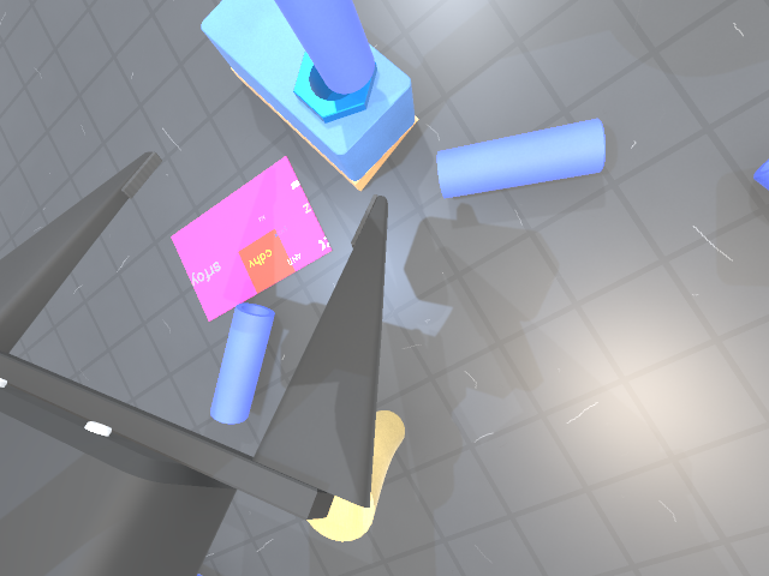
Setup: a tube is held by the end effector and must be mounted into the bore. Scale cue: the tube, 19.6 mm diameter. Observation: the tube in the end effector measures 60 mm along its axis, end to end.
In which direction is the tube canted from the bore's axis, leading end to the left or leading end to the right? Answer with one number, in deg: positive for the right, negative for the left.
5
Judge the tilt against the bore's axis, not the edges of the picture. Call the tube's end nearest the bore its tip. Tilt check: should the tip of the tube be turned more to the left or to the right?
left
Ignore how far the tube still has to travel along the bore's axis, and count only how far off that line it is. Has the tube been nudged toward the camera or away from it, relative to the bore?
Toward it
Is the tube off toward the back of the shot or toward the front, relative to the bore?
Toward the front
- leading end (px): [348, 68]
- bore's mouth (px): [333, 76]
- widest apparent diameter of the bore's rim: 52 px
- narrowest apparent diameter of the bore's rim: 46 px
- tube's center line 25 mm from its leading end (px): [321, 14]
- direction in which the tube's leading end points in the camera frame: [0.23, 0.10, 0.97]
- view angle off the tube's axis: 39°
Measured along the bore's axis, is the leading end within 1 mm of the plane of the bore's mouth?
no
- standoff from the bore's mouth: 0.86 cm
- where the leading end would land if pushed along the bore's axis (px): [353, 83]
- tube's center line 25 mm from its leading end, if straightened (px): [329, 12]
